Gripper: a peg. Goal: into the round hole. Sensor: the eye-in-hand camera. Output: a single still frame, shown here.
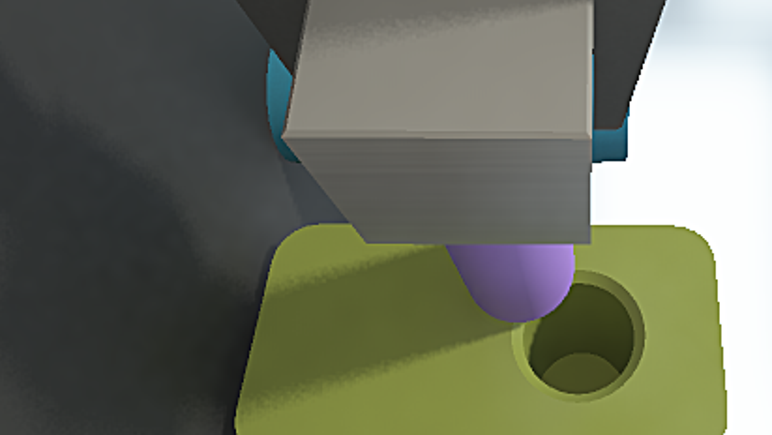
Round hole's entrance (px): (578, 333)
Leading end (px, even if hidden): (520, 269)
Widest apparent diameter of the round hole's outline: 113 px
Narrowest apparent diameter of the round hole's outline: 111 px
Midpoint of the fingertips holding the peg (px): (480, 111)
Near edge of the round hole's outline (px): (586, 390)
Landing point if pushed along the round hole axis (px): (521, 274)
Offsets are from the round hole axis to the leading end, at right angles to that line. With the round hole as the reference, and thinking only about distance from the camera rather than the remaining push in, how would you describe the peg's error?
Further from the camera than the target
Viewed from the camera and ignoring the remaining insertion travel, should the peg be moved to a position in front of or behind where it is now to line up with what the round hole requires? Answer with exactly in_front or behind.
in_front
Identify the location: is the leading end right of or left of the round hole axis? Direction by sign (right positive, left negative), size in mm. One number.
-9.8
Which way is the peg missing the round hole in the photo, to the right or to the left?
It's missing it to the left.
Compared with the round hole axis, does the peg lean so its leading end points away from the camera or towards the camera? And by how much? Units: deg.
8 degrees away
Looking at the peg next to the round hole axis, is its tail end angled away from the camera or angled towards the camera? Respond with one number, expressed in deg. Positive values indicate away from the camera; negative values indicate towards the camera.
-8
